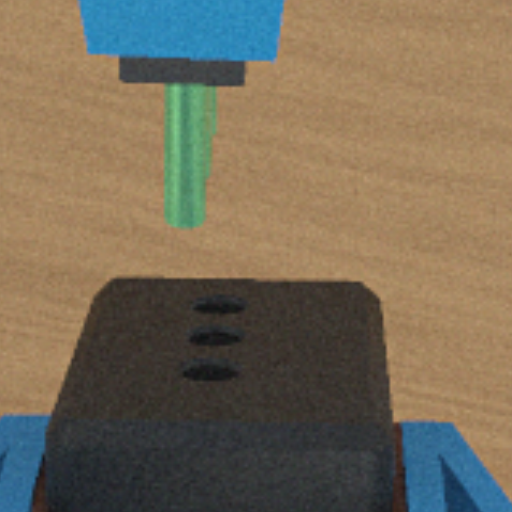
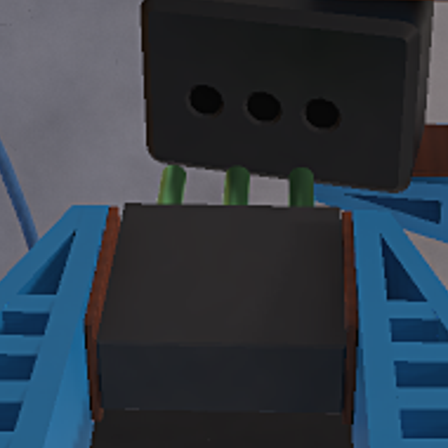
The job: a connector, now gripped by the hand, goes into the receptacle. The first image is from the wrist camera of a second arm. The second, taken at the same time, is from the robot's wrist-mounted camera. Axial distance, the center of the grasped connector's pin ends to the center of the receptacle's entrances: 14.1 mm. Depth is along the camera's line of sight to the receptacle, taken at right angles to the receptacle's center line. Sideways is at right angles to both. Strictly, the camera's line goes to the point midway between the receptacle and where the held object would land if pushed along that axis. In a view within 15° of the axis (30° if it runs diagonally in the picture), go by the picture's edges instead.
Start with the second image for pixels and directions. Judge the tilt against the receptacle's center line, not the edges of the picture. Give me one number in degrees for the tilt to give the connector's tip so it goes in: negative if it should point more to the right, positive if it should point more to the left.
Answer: -10°

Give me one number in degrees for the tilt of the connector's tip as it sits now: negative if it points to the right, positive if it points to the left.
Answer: +10°

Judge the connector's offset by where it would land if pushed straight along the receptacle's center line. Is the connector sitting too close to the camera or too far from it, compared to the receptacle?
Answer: Too far

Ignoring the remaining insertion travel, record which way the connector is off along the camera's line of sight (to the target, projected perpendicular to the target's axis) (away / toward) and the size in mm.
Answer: Away, 2 mm

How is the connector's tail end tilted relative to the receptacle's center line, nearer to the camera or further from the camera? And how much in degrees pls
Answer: 5° nearer

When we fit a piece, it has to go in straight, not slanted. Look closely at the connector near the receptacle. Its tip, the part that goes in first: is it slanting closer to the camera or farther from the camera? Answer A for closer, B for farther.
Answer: B
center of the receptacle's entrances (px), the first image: (214, 335)
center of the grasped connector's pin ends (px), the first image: (191, 173)
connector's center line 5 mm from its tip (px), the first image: (192, 117)
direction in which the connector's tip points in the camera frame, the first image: [-0.04, 0.85, 0.52]
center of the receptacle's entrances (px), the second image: (262, 109)
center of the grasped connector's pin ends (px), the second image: (237, 176)
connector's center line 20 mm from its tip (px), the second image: (230, 269)
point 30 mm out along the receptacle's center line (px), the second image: (203, 236)
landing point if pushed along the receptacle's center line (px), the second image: (263, 121)
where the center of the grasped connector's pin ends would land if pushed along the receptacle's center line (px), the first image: (192, 335)
